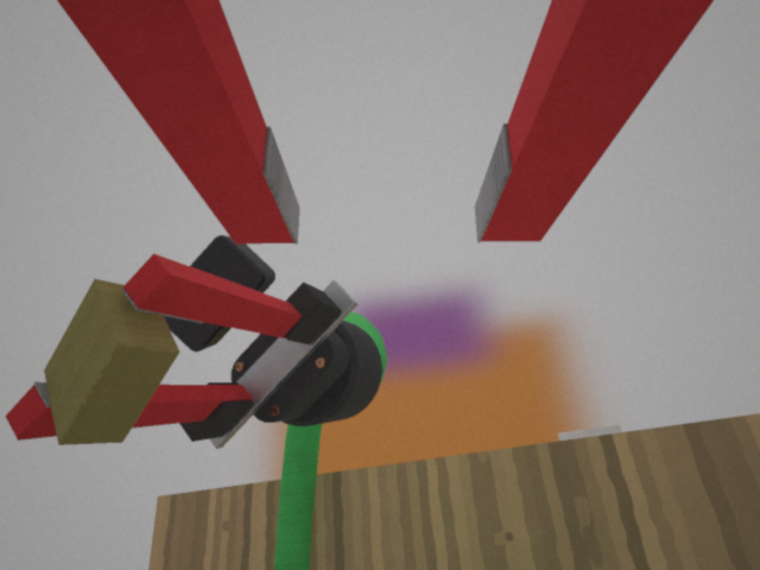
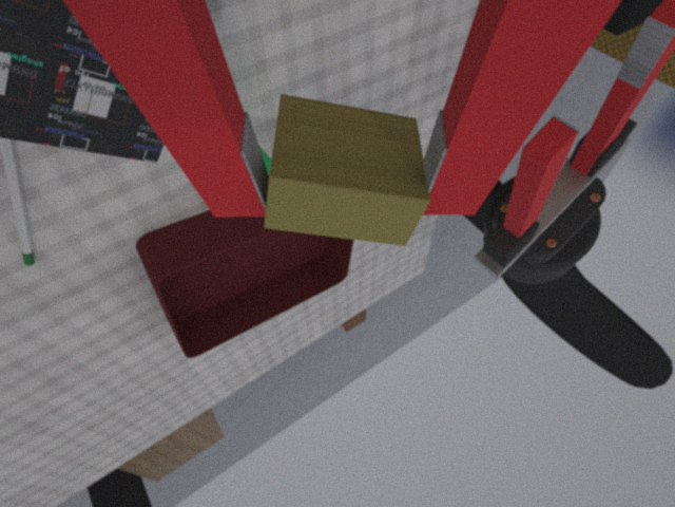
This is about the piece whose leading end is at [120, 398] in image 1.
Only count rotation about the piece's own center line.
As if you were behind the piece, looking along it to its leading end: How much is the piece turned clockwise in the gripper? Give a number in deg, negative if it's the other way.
12

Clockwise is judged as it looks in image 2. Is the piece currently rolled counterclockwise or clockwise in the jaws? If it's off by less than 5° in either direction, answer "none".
clockwise

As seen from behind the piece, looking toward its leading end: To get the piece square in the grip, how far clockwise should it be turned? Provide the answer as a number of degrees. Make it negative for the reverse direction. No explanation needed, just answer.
-12

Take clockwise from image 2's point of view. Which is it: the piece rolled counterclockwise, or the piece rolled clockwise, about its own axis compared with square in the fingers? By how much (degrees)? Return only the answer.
12° clockwise
